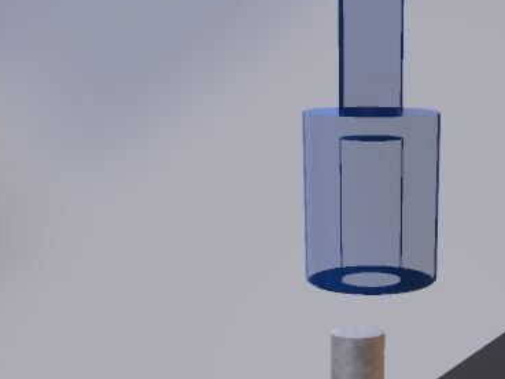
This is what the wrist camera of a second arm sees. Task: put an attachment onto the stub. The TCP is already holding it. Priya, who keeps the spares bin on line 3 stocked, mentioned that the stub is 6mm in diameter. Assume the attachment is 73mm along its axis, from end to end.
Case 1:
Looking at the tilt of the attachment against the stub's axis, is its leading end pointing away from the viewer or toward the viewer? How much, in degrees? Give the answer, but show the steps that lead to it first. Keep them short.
If it were straight, the attachment would be seen about 80° from end-on
It's seen about 76° from end-on
Its tail end leans 80 - 76 = 4° toward the viewer, so its leading end points away from the viewer
So: away, 4°
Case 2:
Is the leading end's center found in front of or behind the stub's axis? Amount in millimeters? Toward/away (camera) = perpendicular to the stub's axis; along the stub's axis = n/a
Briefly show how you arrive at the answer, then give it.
Leading end at (371, 279), stub at (357, 331)
Gap along the axis ≈ 6.2 mm
Pushed straight on, it lands at (370, 335)
Its miss has a component of 3.7 px toward the viewer
Scale that way ≈ 2.11 px/mm
Offset = 3.7 / 2.11 = 1.8 mm
So: in front, 1.8 mm
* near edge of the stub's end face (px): (357, 338)
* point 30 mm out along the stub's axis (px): (359, 43)
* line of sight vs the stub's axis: 77°
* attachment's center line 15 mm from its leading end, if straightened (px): (372, 134)
